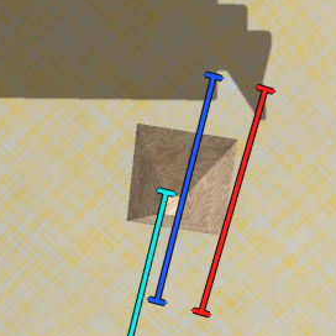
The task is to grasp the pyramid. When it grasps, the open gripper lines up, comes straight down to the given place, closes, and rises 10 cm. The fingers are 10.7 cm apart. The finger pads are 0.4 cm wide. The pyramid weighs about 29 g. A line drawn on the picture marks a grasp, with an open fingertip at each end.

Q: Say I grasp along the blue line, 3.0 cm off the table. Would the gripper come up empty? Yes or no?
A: No
